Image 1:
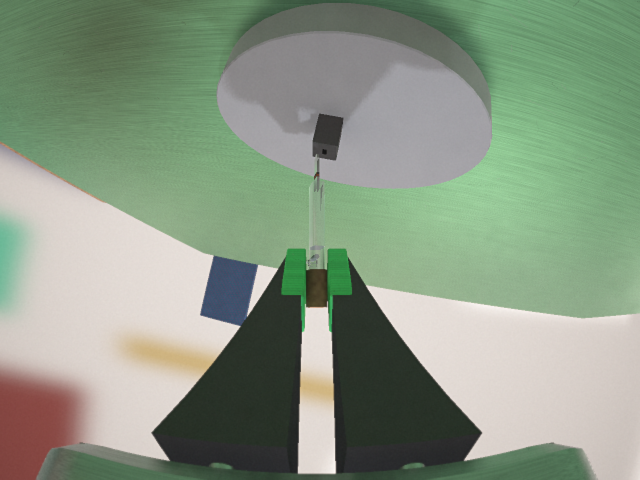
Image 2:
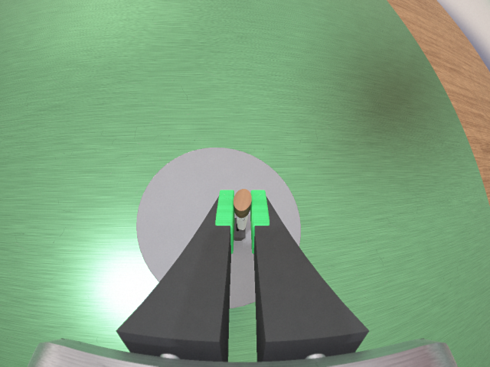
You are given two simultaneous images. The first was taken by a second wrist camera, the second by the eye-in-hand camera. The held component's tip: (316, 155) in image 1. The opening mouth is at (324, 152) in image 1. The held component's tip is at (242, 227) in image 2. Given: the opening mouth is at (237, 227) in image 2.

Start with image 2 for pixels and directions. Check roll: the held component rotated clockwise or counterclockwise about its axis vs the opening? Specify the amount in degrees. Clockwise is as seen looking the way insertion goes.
Hard to tell from this view: somewhere between 20° clockwise and 18° counterclockwise. A closer look or another angle would help.

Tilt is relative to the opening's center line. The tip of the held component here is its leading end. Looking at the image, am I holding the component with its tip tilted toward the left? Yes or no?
No

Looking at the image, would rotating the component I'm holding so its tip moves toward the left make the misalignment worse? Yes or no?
No

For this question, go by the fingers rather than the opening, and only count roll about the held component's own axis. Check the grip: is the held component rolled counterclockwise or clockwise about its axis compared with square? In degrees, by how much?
Hard to tell from this view: somewhere between 21° clockwise and 17° counterclockwise. I'd look again from closer, or from another side.

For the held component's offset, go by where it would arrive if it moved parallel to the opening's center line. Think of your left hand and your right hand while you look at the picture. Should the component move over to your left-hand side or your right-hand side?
It should move over to the left-hand side.

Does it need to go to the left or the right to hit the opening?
left
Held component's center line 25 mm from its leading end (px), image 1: (316, 205)
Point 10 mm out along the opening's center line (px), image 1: (320, 171)
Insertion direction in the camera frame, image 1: [0.20, -0.96, 0.22]
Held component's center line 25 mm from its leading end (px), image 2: (242, 219)
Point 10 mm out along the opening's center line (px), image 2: (240, 224)
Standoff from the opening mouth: 2.2 mm
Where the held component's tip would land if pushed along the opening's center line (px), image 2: (241, 227)
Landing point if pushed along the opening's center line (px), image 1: (317, 150)

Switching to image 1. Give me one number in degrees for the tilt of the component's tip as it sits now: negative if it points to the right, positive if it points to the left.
+11°

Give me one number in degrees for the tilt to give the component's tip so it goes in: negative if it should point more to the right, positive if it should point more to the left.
-11°
